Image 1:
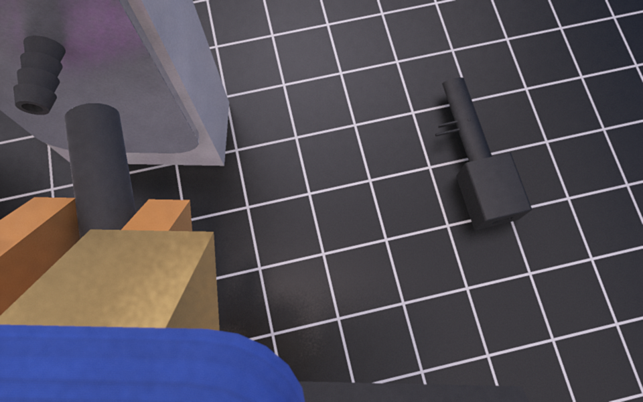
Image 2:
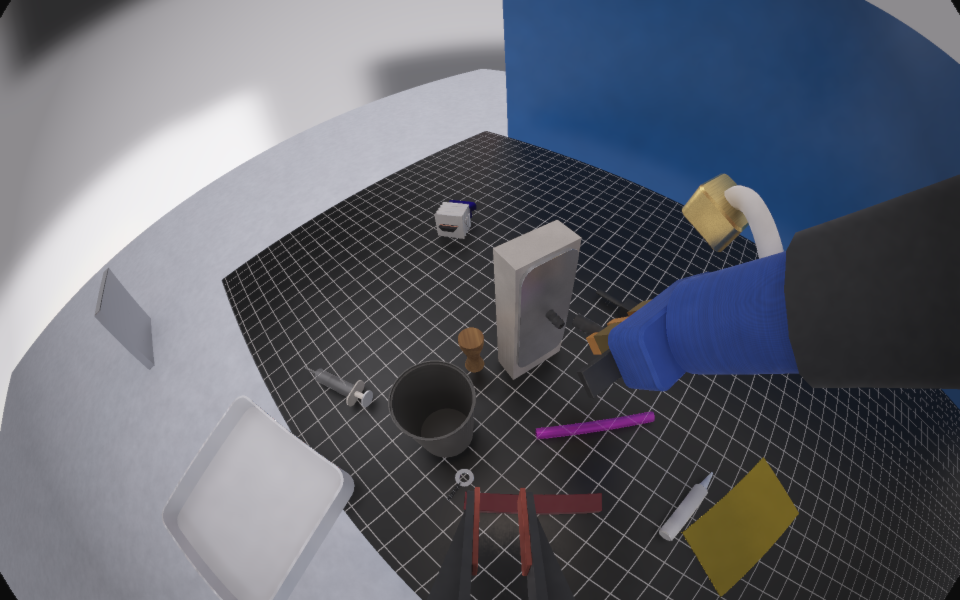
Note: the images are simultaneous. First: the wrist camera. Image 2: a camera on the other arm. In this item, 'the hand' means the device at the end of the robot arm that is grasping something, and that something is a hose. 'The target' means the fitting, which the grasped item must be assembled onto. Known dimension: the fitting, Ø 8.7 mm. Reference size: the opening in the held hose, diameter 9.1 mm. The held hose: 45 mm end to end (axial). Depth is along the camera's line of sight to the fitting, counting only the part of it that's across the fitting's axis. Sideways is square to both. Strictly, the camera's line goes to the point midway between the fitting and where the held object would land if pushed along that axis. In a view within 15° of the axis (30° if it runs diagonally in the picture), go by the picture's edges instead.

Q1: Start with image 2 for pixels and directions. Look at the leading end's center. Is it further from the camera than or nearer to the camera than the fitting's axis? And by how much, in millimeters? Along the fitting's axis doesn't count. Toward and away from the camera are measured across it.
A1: Further, 7.1 mm
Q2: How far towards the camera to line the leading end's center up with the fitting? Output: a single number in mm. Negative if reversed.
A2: 7.1
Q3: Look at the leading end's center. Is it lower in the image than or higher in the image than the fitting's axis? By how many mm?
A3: Higher, 11.6 mm
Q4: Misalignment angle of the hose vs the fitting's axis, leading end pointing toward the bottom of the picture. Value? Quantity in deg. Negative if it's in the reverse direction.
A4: 14.4
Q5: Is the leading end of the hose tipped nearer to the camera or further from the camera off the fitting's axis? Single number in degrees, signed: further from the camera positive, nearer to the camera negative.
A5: -7.8
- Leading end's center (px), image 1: (92, 115)
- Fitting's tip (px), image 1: (32, 108)
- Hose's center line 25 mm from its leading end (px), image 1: (108, 221)
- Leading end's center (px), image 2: (575, 319)
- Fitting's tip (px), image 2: (561, 326)
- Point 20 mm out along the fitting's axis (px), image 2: (578, 342)
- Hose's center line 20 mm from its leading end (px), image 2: (596, 331)
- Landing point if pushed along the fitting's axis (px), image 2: (574, 318)
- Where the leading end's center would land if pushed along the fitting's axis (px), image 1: (93, 109)
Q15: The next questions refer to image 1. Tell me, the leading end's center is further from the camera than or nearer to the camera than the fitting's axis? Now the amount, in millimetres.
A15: Nearer, 6.6 mm
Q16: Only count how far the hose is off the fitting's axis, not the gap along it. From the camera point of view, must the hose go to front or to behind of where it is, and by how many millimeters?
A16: To behind, 6.6 mm
